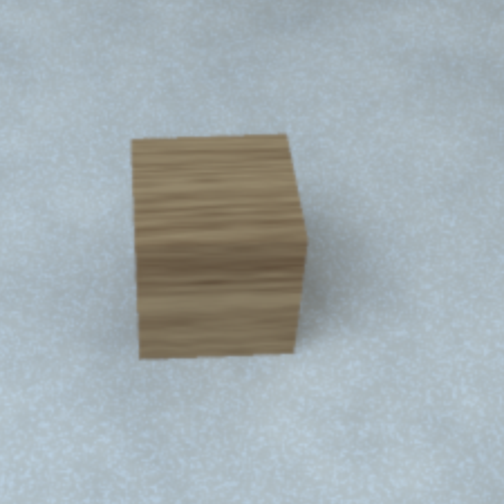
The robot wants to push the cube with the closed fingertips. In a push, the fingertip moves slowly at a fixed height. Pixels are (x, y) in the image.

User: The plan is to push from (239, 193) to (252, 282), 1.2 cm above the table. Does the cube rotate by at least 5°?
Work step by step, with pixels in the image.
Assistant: In the image, it goes mostly down.
The center of mass is at (212, 247). Projected to the push's height, it's at (211, 278).
The push's line passes right of the center of mass.
Pushing down, right of the center of mass, turns it clockwise.
Answer: Yes.
